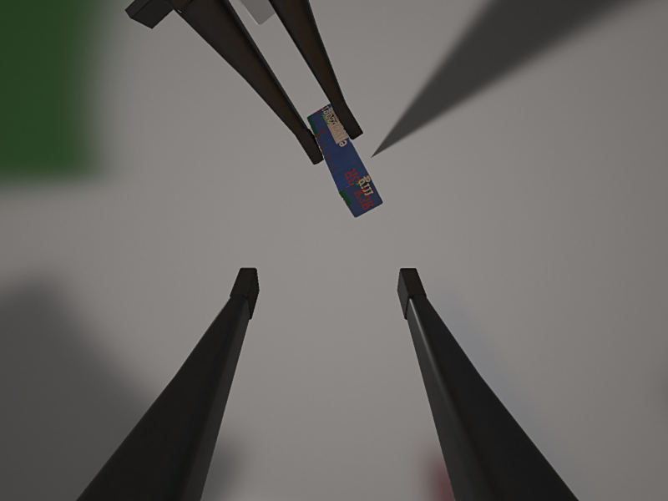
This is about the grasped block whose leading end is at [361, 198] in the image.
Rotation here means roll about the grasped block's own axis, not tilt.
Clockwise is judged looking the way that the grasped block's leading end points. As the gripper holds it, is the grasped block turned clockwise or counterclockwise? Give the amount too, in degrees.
counterclockwise, 5.3°
